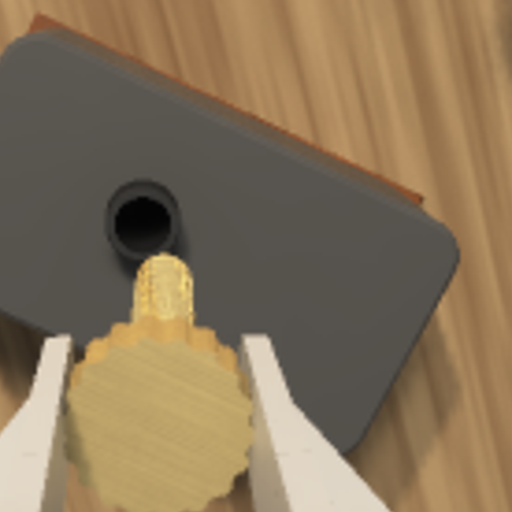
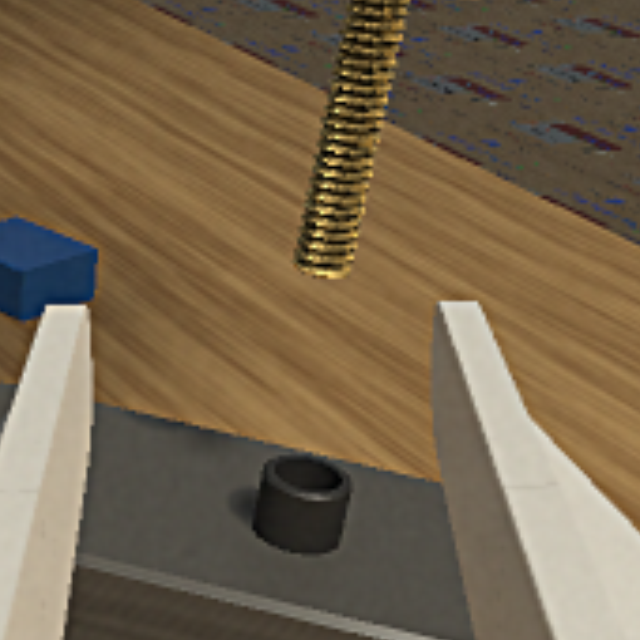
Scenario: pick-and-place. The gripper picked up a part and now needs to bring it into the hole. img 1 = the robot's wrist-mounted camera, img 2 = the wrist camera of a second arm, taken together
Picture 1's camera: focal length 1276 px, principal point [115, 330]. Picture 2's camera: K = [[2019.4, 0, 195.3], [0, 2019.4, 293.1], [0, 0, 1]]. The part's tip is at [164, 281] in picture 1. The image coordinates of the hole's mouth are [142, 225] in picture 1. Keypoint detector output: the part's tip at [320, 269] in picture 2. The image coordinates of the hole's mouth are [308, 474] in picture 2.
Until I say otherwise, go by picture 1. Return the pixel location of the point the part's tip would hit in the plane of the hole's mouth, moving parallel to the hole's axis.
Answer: [161, 243]
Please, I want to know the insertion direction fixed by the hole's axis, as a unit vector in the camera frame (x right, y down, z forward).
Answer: [0.02, -0.25, 0.97]
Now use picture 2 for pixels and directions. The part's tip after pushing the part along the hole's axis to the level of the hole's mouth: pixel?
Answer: [281, 463]
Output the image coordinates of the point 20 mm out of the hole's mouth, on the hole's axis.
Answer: [336, 340]
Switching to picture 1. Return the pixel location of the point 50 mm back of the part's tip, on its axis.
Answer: [158, 408]
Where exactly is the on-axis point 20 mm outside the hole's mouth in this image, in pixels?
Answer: [143, 248]
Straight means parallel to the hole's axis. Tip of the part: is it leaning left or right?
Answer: Right.
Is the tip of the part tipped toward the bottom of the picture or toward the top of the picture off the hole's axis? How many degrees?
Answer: up, 3°
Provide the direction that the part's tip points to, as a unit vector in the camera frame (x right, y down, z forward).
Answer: [0.05, -0.30, 0.95]
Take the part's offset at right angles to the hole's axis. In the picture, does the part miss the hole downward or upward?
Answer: It misses downward in the picture.
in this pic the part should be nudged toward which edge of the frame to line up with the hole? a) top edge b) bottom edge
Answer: a
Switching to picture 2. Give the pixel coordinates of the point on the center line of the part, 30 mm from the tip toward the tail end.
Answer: [368, 45]
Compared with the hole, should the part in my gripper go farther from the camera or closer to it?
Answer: It should go closer to the camera.
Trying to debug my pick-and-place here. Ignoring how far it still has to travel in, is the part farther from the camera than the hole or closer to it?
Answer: Farther
